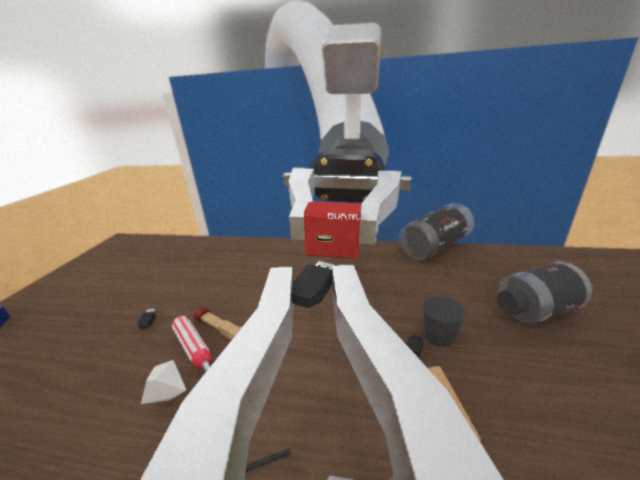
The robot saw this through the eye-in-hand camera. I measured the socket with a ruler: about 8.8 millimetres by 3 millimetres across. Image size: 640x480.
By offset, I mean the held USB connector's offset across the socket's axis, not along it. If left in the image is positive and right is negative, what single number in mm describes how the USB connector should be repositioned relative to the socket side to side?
+4.3 mm

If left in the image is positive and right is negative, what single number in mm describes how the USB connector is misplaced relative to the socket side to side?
-4.3 mm

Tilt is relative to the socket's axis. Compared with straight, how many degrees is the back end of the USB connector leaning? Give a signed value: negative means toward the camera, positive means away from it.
+4°

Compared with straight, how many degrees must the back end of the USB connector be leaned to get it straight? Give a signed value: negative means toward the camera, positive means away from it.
-4°

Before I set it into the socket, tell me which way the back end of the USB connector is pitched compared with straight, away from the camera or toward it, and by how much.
Away from the camera by 4°

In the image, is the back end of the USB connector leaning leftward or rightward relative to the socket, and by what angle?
Leftward, 13°

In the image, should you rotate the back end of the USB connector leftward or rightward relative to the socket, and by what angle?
Rightward, 13°

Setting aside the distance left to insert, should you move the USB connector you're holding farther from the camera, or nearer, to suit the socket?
Farther
